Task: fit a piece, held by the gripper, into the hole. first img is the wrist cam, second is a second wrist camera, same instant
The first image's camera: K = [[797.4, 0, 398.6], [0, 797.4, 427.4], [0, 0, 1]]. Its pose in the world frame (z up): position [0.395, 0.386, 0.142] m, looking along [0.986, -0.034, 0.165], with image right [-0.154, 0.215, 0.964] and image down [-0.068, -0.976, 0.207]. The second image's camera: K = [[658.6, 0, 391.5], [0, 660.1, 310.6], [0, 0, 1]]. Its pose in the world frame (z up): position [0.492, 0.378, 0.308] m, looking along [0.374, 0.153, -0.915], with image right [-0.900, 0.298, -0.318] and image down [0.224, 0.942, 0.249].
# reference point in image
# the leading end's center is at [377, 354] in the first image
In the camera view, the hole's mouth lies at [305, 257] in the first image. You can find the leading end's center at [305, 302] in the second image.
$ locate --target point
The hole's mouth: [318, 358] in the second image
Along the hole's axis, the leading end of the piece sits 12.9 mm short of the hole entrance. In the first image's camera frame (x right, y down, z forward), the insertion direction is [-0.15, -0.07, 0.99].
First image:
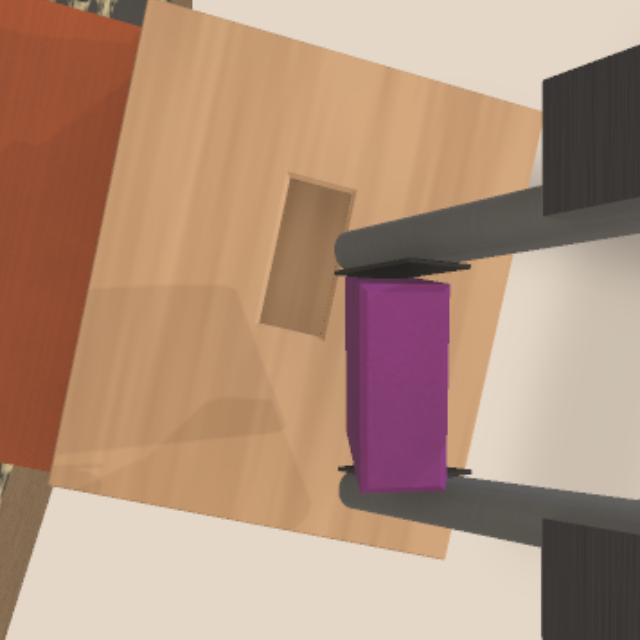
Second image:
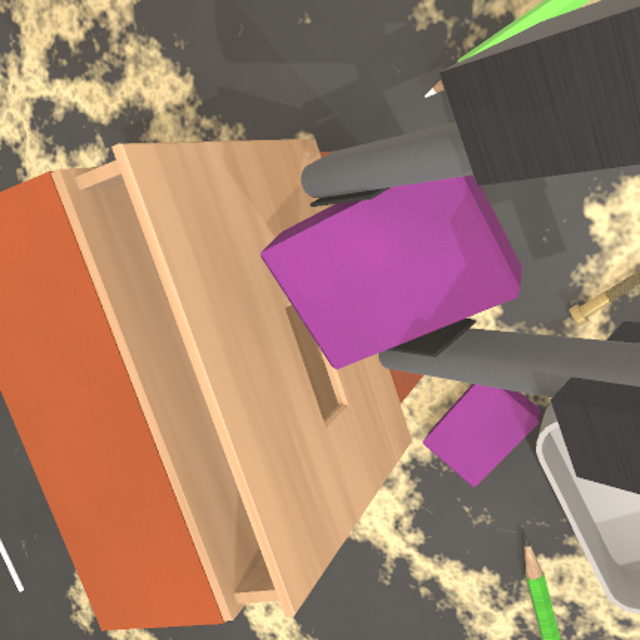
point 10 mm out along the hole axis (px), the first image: [307, 251]
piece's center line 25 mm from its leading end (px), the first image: [388, 369]
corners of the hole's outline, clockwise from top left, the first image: [290, 176], [352, 192], [320, 336], [259, 322]
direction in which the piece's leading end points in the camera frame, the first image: [-0.11, -0.21, 0.97]
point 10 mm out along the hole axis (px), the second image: [348, 351]
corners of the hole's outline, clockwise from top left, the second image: [287, 308], [310, 295], [346, 403], [326, 423]
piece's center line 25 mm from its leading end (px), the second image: [390, 263]
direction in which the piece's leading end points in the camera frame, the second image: [-0.85, 0.36, 0.38]
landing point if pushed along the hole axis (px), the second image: [262, 313]
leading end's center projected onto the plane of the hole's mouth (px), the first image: [370, 355]

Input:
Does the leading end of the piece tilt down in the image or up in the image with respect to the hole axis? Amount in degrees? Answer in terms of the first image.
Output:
8 deg up

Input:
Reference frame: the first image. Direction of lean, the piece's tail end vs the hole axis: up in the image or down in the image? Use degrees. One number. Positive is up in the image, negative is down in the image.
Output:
-8

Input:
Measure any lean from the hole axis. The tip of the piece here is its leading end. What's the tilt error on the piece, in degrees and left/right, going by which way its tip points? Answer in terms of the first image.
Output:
2° right

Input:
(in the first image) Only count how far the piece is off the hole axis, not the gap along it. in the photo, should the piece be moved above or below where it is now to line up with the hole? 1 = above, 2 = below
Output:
1

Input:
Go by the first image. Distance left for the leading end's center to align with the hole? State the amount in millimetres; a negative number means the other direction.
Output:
15.3

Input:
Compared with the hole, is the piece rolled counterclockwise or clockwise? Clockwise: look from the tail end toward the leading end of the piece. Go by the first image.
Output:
counterclockwise
